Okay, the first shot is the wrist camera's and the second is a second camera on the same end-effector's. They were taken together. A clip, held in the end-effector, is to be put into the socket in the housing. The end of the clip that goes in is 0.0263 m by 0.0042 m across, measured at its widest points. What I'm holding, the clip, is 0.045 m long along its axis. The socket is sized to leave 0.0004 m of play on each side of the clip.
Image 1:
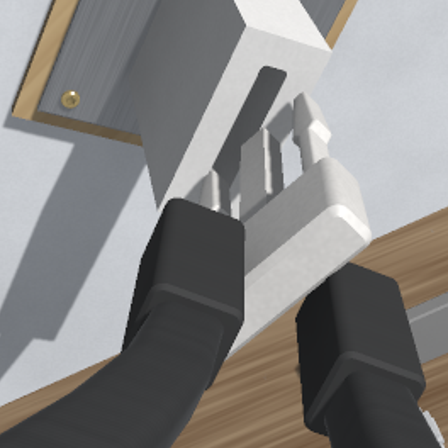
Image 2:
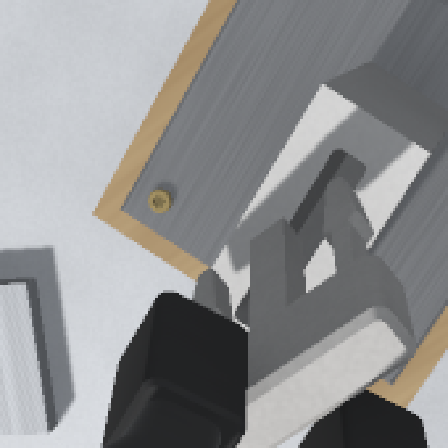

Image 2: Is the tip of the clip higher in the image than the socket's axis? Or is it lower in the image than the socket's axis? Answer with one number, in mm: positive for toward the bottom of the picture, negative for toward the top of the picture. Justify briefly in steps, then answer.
Tip at (276, 239), socket at (298, 243)
Gap along the axis ≈ 2.5 mm
Pushed straight in, it lands at (280, 235)
Its miss has a component of 7.3 px toward the top of the picture
Scale that way ≈ 7.51 px/mm
Offset = 7.3 / 7.51 = 1.0 mm
Answer: -1.0
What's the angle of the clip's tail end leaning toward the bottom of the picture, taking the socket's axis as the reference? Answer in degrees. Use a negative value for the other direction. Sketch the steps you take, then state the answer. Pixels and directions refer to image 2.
Tip at (276, 239)
30 mm back along its center line: (279, 344)
If it were straight, that would be at (222, 289)
The difference has a component of 54.8 px toward the bottom of the picture
At about 8.83 px/mm, that's 54.8 / 8.83 = 6.2 mm
Its tail end leans asin(6.2 / 30) = 12° that way, so its tip points toward the top of the picture
Answer: +12
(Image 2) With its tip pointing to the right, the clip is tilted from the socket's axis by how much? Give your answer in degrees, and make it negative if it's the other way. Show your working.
Tip at (276, 239)
30 mm back along its center line: (279, 344)
If it were straight, that would be at (222, 289)
The difference has a component of 53.7 px to the right
At about 8.89 px/mm, that's 53.7 / 8.89 = 6.0 mm
Its tail end leans asin(6.0 / 30) = 12° that way, so its tip points to the left
Answer: -12
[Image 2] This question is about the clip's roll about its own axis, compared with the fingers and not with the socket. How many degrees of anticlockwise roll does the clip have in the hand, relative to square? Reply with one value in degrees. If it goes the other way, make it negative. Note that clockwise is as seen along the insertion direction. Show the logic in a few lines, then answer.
Across its tip, its midline runs from (205, 289) to (350, 186)
Square in the fingers, that would run from (232, 310) to (323, 163)
So it's rolled about 23° clockwise
Answer: -23
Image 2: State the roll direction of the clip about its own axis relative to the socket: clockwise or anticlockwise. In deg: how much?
clockwise, 23°
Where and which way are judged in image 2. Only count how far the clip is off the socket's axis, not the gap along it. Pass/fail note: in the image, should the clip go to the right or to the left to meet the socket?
To the right
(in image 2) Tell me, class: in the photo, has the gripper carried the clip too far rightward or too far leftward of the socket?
It has carried it too far leftward.
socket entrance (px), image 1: (242, 133)
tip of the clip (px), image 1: (260, 143)
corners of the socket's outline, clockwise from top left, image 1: (262, 64), (289, 72), (224, 198), (199, 192)
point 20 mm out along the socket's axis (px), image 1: (272, 207)
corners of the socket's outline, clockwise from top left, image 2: (336, 145), (369, 166), (262, 336), (231, 316)
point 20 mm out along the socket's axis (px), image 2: (267, 275)
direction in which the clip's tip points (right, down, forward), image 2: [0.00, -0.49, 0.87]
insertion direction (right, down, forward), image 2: [0.21, -0.29, 0.93]
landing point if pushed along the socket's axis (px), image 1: (257, 135)
